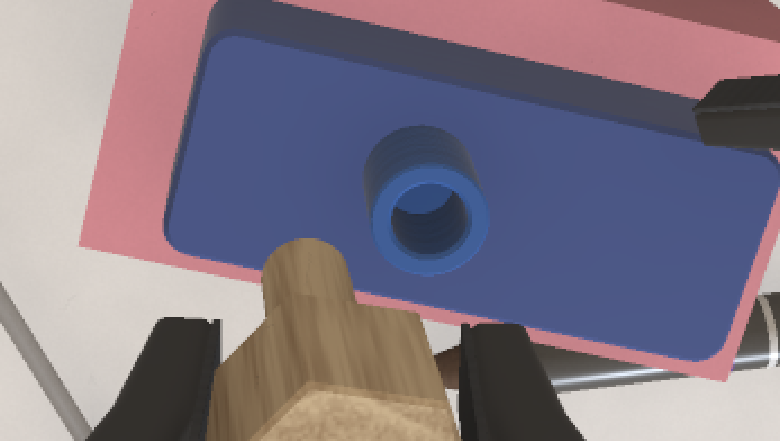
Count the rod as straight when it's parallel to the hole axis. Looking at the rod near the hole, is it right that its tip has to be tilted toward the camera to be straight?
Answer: No
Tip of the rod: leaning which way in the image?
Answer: Left
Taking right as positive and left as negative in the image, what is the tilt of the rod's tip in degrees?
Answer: -3.6°
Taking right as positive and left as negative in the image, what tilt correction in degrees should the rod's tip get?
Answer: 3.6°
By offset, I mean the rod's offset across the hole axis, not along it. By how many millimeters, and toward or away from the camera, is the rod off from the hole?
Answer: 14.0 mm toward the camera.
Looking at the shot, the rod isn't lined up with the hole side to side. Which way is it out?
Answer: Left
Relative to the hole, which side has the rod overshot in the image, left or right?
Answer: Left
